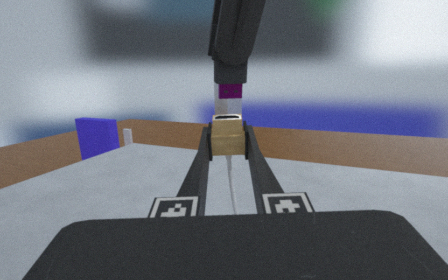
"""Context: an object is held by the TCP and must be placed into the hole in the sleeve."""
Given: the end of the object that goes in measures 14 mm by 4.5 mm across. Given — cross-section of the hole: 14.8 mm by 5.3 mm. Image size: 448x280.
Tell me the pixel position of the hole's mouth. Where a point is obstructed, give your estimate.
(227,117)
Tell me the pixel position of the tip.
(229,98)
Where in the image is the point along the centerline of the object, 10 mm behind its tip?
(230,81)
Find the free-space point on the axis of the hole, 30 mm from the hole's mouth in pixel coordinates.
(225,66)
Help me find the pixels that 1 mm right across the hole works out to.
1.7
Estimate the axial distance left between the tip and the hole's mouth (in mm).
9.9
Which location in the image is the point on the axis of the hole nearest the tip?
(226,101)
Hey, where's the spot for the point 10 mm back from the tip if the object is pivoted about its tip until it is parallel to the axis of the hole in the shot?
(229,81)
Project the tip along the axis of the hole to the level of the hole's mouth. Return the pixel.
(230,113)
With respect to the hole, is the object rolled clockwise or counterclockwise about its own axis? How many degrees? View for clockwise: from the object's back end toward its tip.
13° counterclockwise
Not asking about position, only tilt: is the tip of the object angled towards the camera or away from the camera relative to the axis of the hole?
Towards
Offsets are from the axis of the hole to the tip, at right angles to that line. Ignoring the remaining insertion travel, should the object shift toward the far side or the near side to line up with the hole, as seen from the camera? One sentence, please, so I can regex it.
It should shift toward the near side.
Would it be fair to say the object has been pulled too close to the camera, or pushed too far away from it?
pushed
